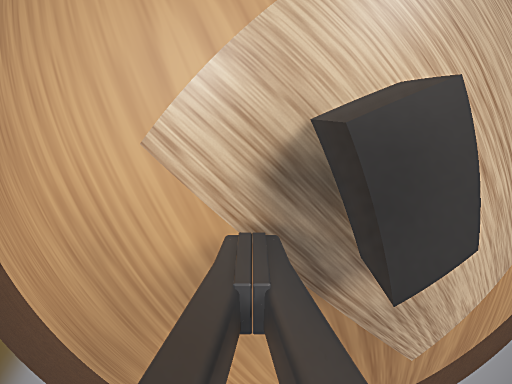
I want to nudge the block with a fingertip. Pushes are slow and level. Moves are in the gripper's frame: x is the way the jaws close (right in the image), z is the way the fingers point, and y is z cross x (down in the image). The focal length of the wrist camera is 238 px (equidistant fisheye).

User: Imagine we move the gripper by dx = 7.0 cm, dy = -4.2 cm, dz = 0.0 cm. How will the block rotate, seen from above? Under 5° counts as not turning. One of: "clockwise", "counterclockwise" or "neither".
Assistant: clockwise
